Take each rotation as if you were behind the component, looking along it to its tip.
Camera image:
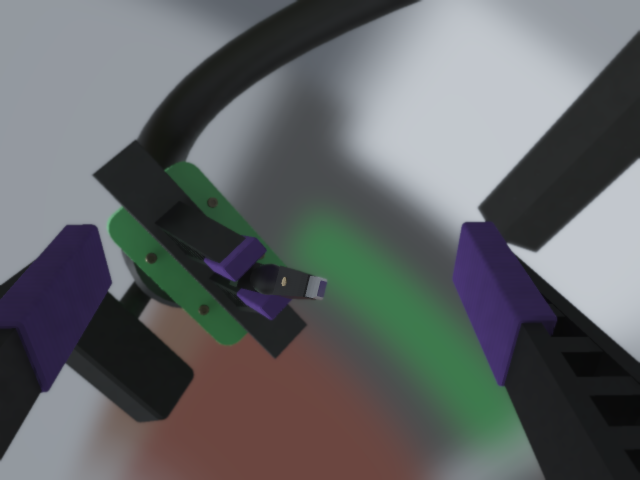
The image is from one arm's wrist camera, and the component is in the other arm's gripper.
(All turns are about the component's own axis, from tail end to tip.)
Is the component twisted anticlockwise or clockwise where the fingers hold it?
clockwise
